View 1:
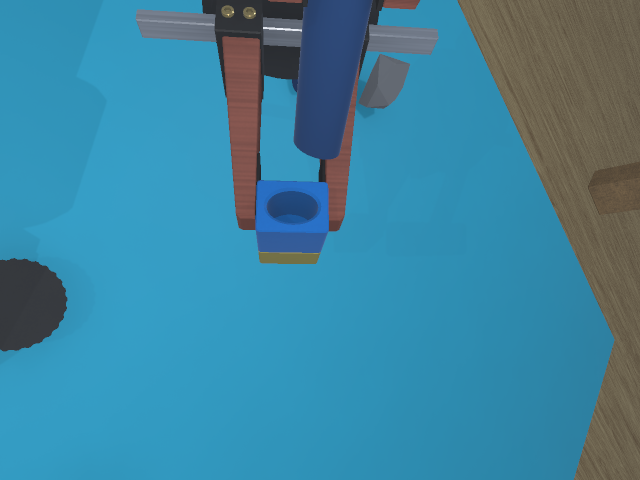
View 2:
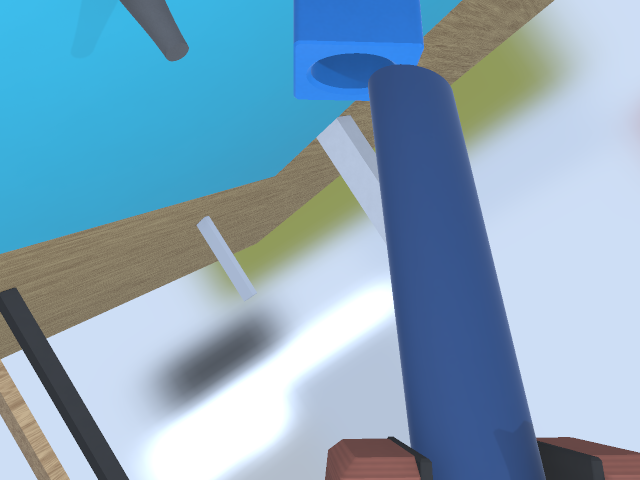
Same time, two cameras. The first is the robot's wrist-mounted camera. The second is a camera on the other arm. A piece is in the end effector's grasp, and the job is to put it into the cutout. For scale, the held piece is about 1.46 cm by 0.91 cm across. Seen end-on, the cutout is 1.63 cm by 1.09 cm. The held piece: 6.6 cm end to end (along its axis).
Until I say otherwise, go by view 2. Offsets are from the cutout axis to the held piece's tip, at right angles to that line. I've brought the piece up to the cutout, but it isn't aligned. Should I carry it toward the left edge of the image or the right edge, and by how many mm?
The left edge, 9 mm
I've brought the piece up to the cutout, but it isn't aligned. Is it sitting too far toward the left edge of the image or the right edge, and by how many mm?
The right edge, 9 mm
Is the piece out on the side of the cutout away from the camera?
No
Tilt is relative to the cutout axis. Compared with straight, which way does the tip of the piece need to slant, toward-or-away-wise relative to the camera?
Toward the camera
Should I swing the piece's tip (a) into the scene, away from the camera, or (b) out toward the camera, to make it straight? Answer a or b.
b
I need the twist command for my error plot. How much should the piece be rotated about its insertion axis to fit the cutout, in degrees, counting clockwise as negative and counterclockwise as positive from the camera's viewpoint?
25°
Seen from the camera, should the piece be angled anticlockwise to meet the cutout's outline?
Yes
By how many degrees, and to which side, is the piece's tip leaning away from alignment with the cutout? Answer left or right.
3 degrees, left
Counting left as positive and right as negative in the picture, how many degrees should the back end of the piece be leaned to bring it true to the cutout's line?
3°
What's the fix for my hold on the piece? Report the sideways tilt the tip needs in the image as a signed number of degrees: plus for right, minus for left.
3°
